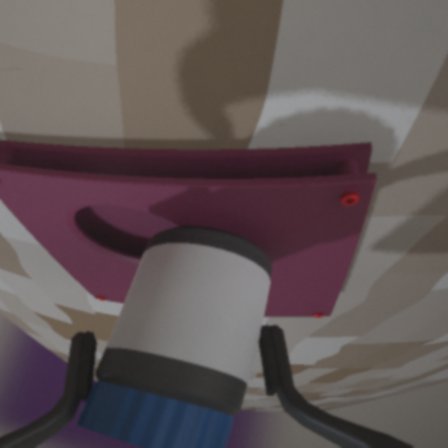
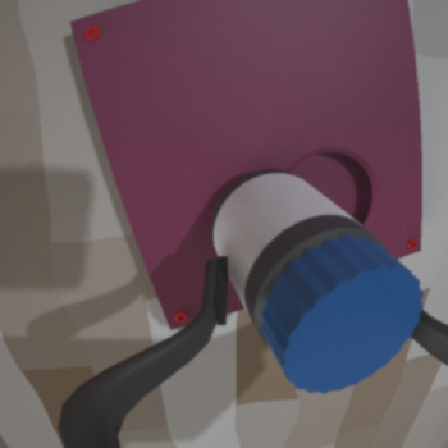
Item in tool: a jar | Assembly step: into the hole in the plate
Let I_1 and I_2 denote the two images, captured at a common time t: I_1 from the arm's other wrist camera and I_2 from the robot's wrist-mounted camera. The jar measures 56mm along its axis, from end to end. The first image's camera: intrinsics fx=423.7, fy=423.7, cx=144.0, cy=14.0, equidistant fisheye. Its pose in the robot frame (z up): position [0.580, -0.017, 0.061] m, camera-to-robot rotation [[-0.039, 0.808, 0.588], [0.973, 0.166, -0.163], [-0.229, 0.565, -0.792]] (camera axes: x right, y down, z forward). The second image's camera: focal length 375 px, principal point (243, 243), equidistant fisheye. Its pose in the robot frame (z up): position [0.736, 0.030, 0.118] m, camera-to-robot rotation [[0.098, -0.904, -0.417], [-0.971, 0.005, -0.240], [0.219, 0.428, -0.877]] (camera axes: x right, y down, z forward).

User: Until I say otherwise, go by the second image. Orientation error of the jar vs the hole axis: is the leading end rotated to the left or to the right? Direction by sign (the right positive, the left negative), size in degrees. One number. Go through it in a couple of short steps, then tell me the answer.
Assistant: Leading end at (263, 219)
50 mm back along its center line: (344, 318)
If it were straight, that would be at (327, 312)
The difference has a component of 19.0 px to the right
At about 4.37 px/mm, that's 19.0 / 4.37 = 4.3 mm
Its tail end leans asin(4.3 / 50) = 5° that way, so its leading end points to the left
So: -5

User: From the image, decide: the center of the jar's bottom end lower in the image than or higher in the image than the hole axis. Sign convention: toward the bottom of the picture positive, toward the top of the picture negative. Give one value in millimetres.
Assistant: 2.3

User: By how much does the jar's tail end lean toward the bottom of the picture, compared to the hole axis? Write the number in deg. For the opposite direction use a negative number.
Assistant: 3
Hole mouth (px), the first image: (132, 239)
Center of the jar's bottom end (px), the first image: (210, 254)
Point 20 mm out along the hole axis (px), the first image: (113, 301)
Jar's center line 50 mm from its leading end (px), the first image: (155, 424)
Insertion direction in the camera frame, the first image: [0.23, -0.57, 0.79]
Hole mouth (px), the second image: (327, 206)
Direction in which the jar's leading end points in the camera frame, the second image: [-0.30, -0.47, 0.83]
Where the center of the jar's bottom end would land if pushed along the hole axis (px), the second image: (261, 217)
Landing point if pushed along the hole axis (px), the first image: (211, 248)

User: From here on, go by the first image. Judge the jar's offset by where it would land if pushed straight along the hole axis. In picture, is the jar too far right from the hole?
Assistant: Yes

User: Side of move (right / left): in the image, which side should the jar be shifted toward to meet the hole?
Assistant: Left
